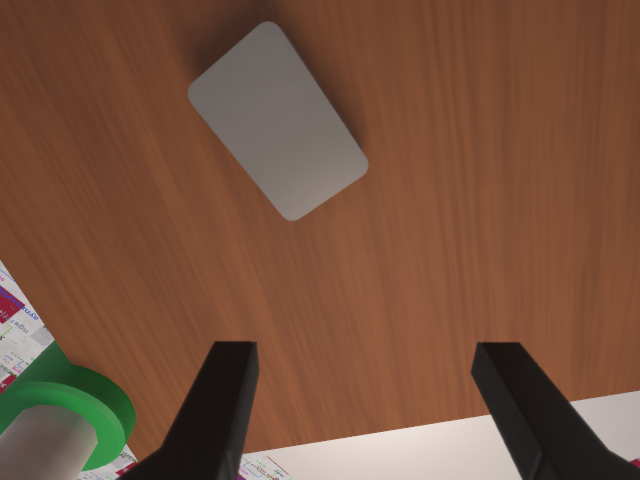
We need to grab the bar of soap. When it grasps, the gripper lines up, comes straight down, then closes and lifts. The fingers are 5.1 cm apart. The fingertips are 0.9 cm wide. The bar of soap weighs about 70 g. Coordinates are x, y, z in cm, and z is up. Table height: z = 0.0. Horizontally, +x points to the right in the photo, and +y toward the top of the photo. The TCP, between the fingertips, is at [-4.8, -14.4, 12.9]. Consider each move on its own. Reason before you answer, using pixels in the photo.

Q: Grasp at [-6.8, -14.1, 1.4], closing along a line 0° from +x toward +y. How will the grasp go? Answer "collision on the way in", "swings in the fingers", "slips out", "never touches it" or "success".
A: Open fingertips: [255, 195] and [354, 195]
Their height above the table: 1.4 cm
Way in: clear.
The fingers overlap it by 0.9 cm from their tips.
They meet a corner or a slope.
That's too steep for friction to hold.
Answer: slips out

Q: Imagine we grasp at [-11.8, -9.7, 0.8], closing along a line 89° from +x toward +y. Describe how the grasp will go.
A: Open fingertips: [205, 155] and [193, 41]
Their height above the table: 0.8 cm
Way in: clear.
The fingers overlap it by 1.5 cm from their tips.
They only catch its edge, so the first finger pushes it aside.
Answer: A finger catches its edge, and pushes it aside.
